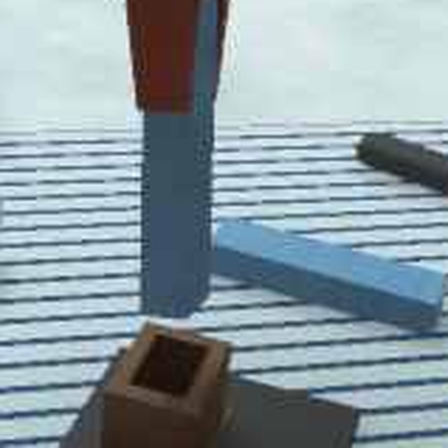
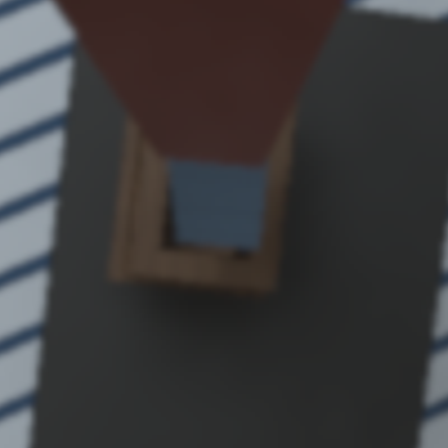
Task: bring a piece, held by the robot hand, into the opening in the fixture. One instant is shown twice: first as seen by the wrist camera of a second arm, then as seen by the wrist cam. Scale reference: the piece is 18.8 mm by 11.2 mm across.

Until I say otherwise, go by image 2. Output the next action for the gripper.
Swing the piece's rear end 6 deg right and 16 deg down in the image, pivoting on its leading end. Then guide it straight in.
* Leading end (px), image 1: (175, 307)
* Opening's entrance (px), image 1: (170, 365)
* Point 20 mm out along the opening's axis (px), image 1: (177, 295)
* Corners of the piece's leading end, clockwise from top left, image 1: (143, 315), (166, 295), (206, 299), (185, 320)
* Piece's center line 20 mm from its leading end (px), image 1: (177, 222)
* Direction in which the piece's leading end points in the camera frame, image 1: [-0.02, 0.98, 0.19]
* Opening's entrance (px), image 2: (213, 184)
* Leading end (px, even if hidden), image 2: (225, 181)
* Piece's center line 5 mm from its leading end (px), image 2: (225, 170)
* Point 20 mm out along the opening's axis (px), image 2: (229, 181)
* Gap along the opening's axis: 17 mm
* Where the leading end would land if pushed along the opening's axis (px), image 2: (212, 184)
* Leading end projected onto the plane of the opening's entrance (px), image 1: (170, 365)
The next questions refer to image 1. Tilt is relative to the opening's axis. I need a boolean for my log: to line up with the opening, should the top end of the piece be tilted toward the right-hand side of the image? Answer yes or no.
yes
